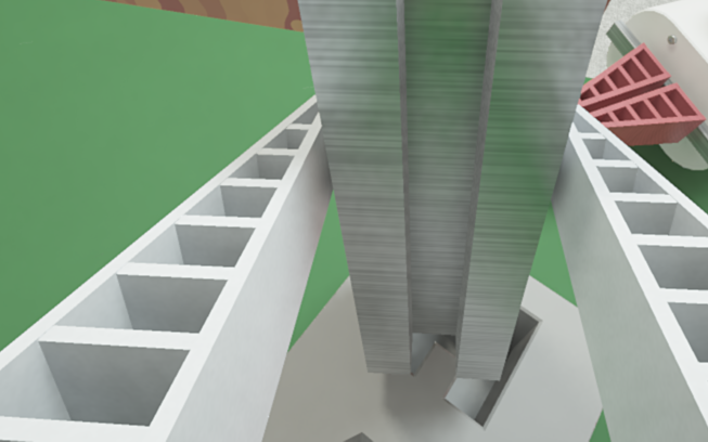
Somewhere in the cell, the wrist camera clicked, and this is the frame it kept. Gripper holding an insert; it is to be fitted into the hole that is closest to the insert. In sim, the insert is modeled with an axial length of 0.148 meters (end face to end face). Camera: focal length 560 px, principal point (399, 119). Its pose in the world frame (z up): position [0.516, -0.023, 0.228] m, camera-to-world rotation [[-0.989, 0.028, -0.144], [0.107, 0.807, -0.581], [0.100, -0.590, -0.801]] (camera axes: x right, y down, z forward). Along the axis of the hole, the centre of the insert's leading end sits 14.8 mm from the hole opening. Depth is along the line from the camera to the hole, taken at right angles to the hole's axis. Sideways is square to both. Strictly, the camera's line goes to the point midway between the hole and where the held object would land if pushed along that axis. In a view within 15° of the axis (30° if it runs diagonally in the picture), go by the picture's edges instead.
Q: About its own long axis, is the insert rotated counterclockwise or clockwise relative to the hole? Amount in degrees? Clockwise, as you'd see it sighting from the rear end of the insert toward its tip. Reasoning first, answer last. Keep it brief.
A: Across its tip, its midline runs from (374, 310) to (496, 316)
Matched to the hole, that would run from (385, 282) to (488, 347)
So it's rolled about 31° counterclockwise
So: 31° counterclockwise
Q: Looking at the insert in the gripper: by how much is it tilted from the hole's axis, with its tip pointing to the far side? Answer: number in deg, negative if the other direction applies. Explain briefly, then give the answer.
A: Tip at (434, 313)
50 mm back along its center line: (438, 228)
If it were straight, that would be at (464, 251)
The difference has a component of 7.4 px to the far side
At about 3.52 px/mm, that's 7.4 / 3.52 = 2.1 mm
Its rear end leans asin(2.1 / 50) = 2° that way, so its tip points to the near side
So: -2
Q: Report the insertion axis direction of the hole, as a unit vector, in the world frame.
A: [0.00, 0.00, -1.00]
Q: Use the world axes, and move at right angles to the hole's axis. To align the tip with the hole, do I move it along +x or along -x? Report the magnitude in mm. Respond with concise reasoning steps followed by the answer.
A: Move right ≈ 10.9 mm, along [-0.78, 0.62, 0.00]
Move to the far side ≈ 4.6 mm, along [-0.62, -0.78, 0.00]
x: 10.9 × -0.78 + 4.6 × -0.62 = -11.4 mm
So: 11.4 mm -x
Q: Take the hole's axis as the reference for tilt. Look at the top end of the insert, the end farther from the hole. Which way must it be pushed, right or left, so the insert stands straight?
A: Right
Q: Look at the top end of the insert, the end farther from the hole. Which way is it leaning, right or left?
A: Left
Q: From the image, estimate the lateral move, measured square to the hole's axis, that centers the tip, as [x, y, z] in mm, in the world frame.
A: [-11.4, 3.2, 0.0]
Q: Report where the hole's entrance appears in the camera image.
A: (461, 333)
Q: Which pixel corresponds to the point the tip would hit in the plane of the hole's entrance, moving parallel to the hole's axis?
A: (428, 326)
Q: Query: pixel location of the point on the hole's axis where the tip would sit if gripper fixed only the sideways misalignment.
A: (470, 320)
